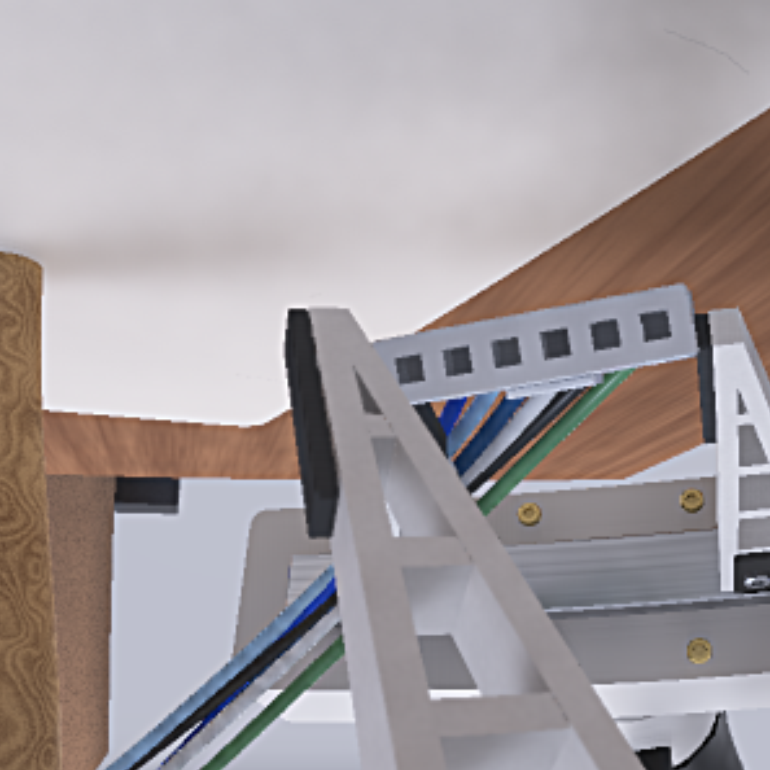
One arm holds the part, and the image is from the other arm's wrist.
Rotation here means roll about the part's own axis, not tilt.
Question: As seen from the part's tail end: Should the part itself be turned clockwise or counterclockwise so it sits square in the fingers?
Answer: counterclockwise
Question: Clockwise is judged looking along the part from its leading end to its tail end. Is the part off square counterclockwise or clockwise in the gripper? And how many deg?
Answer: 4° counterclockwise
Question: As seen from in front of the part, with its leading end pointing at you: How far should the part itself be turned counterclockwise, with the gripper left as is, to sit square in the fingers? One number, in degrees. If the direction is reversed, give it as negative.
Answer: -4
